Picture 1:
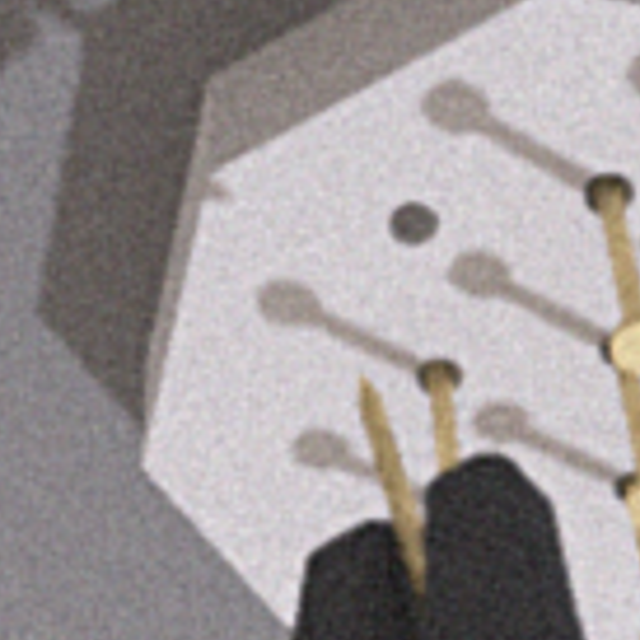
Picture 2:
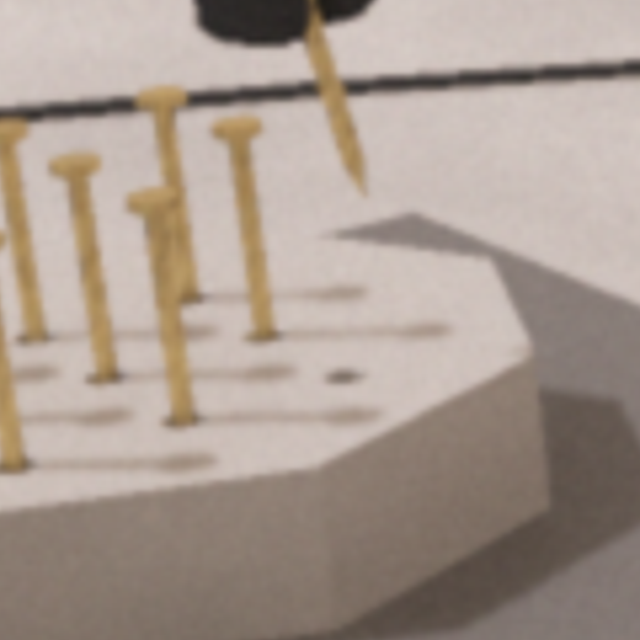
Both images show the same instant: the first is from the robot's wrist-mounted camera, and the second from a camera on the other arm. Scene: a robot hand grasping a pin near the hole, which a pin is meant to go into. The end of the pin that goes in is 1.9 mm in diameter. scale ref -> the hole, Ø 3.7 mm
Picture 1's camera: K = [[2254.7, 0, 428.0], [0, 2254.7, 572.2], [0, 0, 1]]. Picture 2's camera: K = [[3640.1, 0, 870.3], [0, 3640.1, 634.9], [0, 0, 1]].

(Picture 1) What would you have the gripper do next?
Swing the pin's rear end 9° left and 6° towards the camera, pivoting on its leading end. Shift the pin 5 mm right and 3 mm towards the camera. Then push it straight in.
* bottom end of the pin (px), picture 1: (361, 373)
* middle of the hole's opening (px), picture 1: (413, 224)
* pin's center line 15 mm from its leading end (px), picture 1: (409, 531)
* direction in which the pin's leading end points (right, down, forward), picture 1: [-0.23, -0.73, 0.64]
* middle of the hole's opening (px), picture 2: (346, 375)
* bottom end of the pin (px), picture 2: (365, 196)
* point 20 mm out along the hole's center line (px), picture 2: (314, 131)
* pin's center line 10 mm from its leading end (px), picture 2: (326, 76)
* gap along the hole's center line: 13 mm
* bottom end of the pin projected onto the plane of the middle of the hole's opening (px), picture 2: (384, 354)
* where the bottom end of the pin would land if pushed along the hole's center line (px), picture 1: (352, 261)
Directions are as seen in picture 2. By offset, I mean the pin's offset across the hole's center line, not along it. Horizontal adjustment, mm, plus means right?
-3 mm
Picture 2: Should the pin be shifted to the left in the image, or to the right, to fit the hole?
It should be shifted to the left.
